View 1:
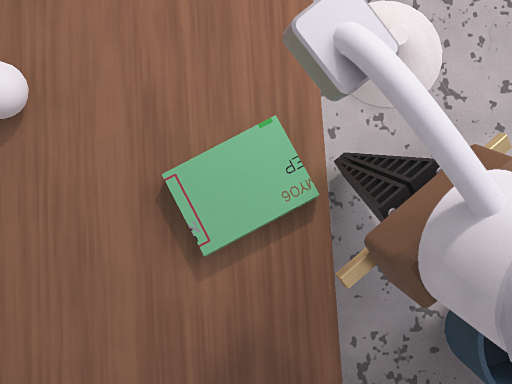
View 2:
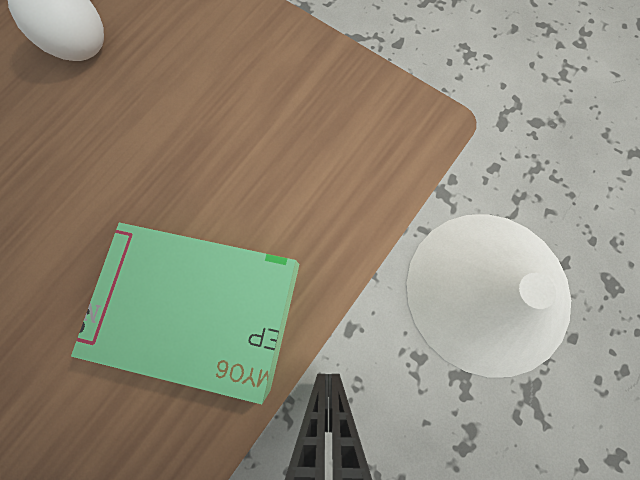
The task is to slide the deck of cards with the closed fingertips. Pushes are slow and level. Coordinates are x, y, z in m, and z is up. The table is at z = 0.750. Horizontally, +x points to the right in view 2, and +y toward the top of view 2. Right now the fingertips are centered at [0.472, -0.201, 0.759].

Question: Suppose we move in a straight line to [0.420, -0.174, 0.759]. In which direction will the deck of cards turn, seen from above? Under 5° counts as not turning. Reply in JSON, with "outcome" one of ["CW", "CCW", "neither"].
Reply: {"outcome": "neither"}
